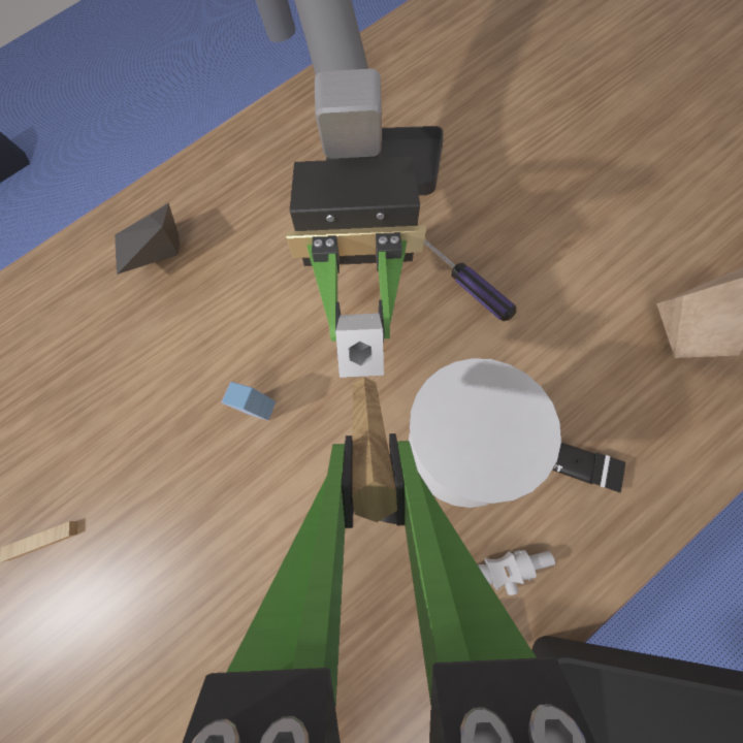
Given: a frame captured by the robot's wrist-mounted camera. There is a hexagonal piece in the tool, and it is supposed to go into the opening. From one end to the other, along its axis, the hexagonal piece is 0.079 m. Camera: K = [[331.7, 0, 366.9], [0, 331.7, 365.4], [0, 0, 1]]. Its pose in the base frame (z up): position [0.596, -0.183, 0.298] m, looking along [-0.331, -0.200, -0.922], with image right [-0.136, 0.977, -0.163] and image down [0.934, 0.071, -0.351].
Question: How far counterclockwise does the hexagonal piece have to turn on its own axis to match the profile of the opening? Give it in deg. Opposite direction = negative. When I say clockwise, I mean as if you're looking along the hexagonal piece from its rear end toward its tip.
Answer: -2

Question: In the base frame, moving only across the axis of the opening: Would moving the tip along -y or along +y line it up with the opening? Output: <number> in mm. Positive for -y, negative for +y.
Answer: 2.1

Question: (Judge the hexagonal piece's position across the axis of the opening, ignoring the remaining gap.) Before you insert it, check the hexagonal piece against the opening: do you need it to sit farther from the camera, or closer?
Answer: Closer

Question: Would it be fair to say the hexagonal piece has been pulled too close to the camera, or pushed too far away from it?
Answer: pushed

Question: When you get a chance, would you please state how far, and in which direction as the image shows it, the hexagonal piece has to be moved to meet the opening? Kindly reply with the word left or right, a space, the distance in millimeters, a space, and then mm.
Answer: left 2.2 mm

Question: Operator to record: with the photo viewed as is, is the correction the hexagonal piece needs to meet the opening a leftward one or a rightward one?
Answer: Leftward

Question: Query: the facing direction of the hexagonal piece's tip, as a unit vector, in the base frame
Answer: [-0.59, -0.25, -0.77]

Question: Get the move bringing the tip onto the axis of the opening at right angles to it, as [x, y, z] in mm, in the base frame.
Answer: [-6.6, -2.1, 6.5]

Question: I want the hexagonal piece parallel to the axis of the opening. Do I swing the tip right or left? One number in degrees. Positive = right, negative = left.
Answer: 1

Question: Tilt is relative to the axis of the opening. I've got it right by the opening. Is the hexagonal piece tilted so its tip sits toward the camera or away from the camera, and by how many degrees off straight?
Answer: Tip away from the camera, 4°

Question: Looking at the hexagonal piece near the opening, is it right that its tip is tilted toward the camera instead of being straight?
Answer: No

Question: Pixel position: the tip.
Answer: (365, 389)

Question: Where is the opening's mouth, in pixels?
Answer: (360, 353)

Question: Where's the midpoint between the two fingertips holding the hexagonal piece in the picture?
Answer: (371, 452)

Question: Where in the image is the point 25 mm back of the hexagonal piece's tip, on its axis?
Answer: (366, 411)

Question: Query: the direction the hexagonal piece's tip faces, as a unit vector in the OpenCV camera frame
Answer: [-0.04, -0.30, 0.95]

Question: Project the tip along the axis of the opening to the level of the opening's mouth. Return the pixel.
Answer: (364, 369)

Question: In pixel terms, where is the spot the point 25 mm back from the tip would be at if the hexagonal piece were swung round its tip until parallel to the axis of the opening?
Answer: (365, 415)
